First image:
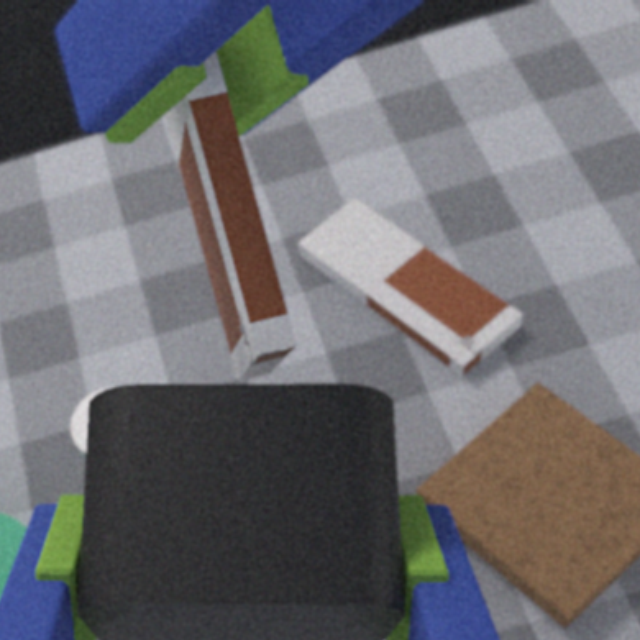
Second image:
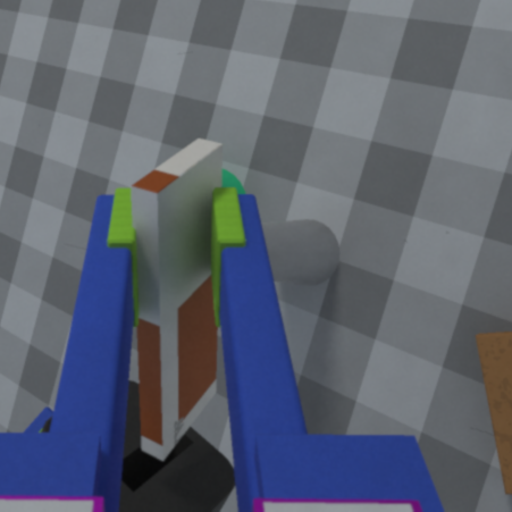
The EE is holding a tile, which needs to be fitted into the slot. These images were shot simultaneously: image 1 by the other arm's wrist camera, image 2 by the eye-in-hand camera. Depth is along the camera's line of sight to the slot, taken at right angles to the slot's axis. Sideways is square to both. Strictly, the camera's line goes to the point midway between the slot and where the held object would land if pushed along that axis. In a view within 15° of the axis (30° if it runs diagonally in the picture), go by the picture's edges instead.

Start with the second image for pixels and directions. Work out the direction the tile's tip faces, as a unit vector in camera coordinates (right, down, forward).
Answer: [0.02, 0.89, 0.46]
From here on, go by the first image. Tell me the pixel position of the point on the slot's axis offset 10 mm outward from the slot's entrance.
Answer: (255,376)
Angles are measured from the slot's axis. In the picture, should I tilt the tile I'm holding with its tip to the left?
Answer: Yes
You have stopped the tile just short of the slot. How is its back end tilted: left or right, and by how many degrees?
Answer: Left, 15°
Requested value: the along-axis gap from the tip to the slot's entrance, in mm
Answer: 12.3 mm
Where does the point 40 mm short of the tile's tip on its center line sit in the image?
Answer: (196,114)
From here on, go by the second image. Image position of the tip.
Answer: (180,420)
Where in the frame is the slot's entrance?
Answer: (154,455)
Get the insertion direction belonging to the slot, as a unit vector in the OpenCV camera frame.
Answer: [-0.36, 0.85, 0.38]
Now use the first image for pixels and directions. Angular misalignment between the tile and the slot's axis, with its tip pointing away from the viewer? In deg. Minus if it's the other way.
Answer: 17
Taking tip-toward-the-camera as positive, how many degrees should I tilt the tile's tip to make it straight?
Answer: 17 degrees
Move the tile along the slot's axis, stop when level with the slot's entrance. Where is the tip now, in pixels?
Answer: (266,441)
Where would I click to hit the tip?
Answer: (265,365)
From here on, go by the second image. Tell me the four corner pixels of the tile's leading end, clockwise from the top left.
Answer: (195,384), (215,393), (163,461), (141,450)
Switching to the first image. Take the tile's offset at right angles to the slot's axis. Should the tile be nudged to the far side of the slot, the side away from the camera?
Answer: No
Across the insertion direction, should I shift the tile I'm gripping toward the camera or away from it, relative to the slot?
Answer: I should shift it toward the camera.
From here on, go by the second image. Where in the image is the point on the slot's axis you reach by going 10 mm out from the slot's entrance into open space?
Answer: (169,425)
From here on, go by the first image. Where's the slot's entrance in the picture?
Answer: (255,439)
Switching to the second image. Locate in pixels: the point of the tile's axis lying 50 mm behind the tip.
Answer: (179,238)
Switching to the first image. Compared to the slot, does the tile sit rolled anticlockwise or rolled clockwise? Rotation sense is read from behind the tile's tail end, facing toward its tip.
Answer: Anticlockwise
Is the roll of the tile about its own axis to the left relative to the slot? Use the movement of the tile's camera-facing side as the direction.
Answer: No
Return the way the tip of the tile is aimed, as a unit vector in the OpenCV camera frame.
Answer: [0.26, 0.96, -0.04]
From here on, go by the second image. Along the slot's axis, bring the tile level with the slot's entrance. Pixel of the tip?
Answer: (161,457)
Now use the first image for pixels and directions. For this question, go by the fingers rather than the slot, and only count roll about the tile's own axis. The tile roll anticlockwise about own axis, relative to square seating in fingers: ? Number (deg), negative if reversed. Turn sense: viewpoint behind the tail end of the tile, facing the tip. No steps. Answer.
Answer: -32
